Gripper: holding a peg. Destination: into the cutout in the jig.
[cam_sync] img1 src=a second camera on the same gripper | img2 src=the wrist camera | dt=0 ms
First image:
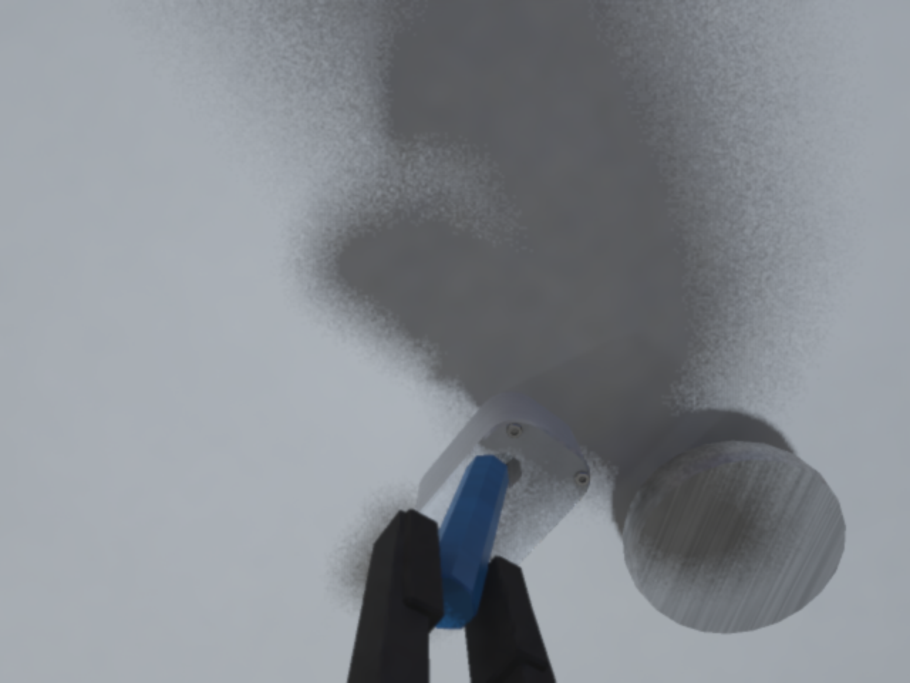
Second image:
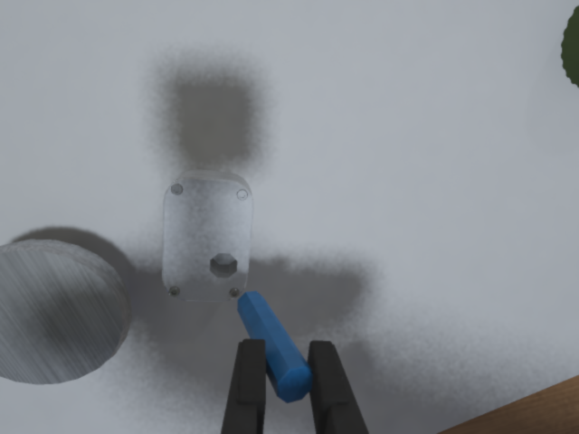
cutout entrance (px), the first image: [501, 471]
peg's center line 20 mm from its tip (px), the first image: [473, 516]
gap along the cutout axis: 20.3 mm
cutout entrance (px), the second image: [223, 265]
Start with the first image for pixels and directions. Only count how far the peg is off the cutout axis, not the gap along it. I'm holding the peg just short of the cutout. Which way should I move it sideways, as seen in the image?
Right.
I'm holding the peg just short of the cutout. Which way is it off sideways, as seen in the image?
Left.
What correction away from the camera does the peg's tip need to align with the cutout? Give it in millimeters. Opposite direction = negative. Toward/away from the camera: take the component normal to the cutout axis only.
12.3
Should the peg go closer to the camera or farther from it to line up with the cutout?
Farther
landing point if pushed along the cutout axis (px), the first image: [483, 436]
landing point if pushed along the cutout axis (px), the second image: [248, 278]
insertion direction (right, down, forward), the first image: [0.01, -0.28, 0.96]
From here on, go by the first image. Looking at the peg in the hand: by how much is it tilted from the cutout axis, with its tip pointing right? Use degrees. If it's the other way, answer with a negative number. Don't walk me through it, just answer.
12
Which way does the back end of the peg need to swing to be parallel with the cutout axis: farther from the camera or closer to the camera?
farther
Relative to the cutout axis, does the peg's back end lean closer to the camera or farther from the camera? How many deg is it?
6° closer
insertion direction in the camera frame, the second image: [-0.16, -0.28, 0.95]
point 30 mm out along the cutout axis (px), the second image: [220, 302]
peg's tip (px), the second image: [250, 303]
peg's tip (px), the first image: [487, 473]
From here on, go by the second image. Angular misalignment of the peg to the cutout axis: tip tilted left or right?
left
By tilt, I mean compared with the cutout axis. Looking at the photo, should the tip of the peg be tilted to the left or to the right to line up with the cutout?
To the right.
